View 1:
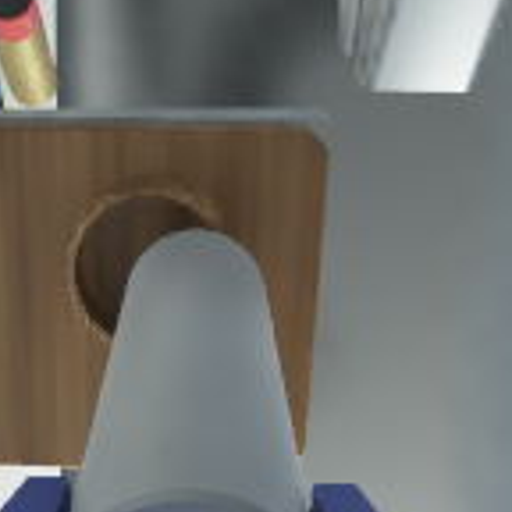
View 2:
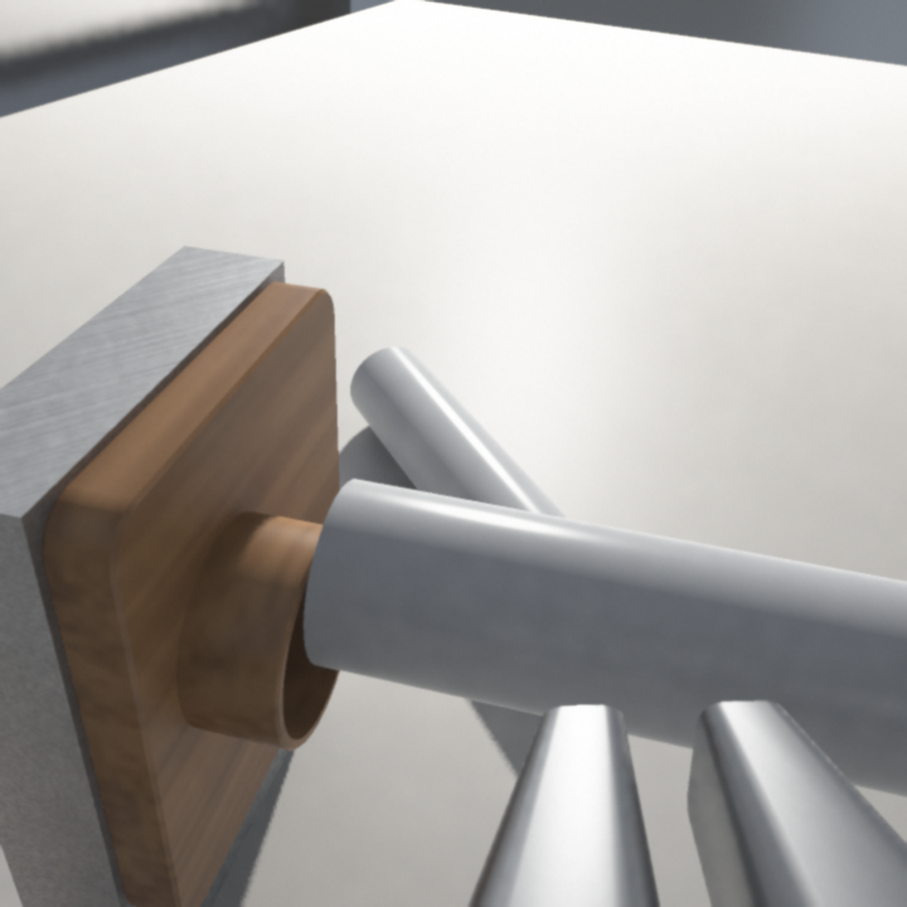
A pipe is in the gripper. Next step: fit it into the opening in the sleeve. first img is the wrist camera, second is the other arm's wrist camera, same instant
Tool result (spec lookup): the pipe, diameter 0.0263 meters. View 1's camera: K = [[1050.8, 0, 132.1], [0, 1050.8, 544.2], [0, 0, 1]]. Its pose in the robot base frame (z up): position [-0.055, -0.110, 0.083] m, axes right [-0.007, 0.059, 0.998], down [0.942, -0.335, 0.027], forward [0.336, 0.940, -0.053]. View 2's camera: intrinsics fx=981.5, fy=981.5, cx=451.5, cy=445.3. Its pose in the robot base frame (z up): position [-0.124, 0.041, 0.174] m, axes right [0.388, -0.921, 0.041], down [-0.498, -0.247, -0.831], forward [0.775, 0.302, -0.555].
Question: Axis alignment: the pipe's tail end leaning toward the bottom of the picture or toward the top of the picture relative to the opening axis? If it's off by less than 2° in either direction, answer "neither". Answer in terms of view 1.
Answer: neither
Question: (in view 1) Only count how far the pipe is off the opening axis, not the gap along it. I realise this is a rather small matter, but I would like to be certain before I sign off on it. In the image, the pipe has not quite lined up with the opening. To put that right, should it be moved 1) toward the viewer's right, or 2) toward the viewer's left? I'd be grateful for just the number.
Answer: 2
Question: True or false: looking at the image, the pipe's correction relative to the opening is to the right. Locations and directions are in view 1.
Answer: False
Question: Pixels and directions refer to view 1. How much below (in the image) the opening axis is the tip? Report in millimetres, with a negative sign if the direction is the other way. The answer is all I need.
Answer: 4.7
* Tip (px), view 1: (195, 300)
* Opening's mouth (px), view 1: (149, 273)
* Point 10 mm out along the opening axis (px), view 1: (146, 286)
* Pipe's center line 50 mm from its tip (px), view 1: (192, 391)
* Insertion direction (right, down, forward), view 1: [0.06, -0.47, 0.88]
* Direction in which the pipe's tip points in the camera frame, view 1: [0.06, -0.47, 0.88]
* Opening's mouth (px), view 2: (321, 638)
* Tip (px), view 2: (338, 571)
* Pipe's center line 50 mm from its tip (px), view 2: (700, 645)
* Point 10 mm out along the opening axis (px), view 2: (389, 653)
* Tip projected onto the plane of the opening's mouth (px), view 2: (331, 569)
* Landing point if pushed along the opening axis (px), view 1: (195, 299)
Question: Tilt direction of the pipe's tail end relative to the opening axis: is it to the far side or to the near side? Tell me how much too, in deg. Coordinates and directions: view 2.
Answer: 0°
